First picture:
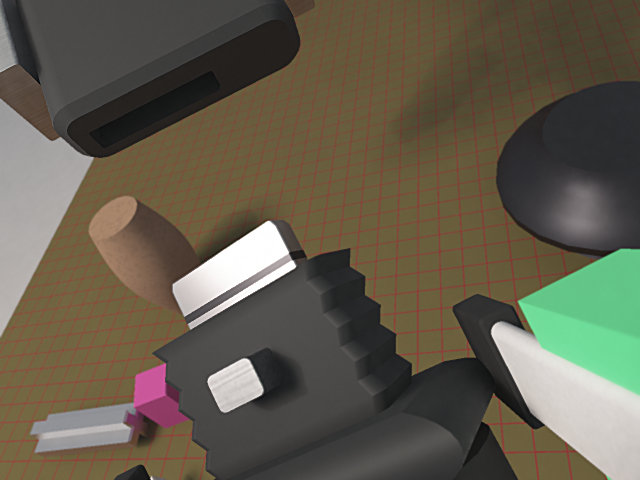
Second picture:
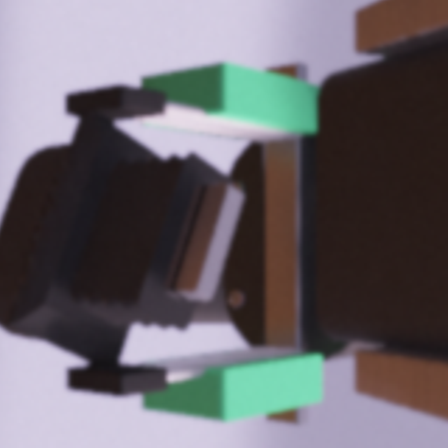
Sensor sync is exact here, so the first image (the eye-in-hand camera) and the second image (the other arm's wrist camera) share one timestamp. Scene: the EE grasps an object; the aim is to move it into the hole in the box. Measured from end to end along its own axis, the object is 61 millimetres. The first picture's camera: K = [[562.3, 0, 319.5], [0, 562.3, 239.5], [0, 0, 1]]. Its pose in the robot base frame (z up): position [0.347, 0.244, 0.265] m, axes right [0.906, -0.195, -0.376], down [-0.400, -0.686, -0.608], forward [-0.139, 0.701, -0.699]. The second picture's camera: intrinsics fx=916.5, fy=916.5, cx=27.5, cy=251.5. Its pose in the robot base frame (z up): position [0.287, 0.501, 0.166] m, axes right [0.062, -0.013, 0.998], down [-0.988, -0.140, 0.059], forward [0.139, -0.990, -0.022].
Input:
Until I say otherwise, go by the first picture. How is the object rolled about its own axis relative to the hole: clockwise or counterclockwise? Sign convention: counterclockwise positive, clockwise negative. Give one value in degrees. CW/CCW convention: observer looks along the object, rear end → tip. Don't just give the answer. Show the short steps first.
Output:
Across its tip, its midline runs from (180, 283) to (277, 220)
Matched to the hole, that would run from (166, 284) to (286, 221)
So it's rolled about 24° counterclockwise
So: +24
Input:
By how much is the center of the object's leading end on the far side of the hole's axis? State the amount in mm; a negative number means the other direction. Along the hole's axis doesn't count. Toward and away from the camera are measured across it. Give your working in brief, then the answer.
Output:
Tip at (226, 253), hole at (156, 110)
Gap along the axis ≈ 29.4 mm
Pushed straight in, it lands at (174, 129)
Its miss has a component of 24.2 px farther from the camera
Scale that way ≈ 3.62 px/mm
Offset = 24.2 / 3.62 = 6.7 mm
So: +6.7
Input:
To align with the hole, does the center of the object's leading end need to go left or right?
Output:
Left
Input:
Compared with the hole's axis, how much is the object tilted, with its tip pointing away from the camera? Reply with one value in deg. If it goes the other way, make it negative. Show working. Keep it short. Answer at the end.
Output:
If it were straight, the object would be seen about 63° from end-on
It's seen about 78° from end-on
Its rear end leans 78 - 63 = 15° farther from the camera, so its tip points closer to the camera
So: -15
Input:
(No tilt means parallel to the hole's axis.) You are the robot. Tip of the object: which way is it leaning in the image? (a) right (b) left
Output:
b
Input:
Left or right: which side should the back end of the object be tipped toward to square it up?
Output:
Left
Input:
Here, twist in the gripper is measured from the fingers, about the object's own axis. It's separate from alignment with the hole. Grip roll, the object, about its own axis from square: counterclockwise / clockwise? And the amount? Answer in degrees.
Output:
Counterclockwise, 23°
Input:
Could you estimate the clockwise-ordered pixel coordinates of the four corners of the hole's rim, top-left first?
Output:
(87, 133), (211, 70), (222, 88), (104, 148)
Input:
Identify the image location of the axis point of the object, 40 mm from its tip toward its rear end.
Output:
(332, 468)
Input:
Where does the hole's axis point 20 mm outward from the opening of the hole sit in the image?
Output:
(191, 194)
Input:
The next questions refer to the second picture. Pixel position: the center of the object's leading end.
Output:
(221, 241)
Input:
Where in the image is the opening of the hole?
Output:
(343, 242)
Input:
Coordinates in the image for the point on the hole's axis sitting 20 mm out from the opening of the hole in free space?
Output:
(276, 243)
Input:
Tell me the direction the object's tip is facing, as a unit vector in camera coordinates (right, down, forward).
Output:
[0.58, 0.01, -0.81]
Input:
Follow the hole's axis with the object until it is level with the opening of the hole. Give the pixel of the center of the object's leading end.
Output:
(311, 239)
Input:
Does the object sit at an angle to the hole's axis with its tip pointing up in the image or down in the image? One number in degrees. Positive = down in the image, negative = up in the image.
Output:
+1
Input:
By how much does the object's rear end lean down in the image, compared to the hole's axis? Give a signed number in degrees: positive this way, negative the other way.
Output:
-1
